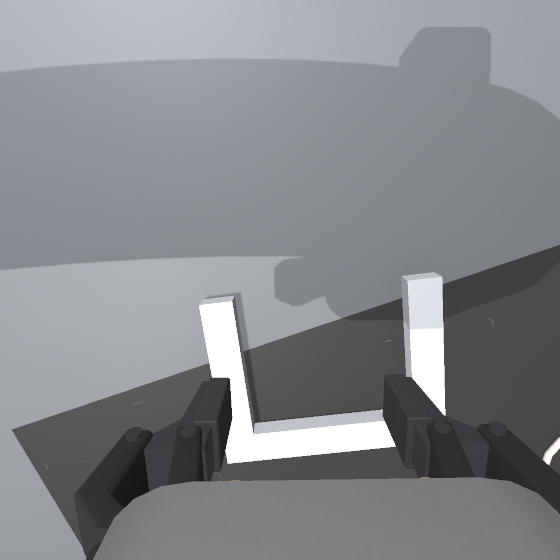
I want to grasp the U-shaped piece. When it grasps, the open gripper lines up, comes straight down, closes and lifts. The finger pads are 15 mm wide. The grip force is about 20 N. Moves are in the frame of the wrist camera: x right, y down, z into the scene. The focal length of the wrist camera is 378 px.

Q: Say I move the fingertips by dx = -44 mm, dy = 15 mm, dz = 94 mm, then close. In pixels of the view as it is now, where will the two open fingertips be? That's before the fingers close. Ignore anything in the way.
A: (180, 375) and (270, 373)

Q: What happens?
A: It's held firmly, and lifts cleanly.
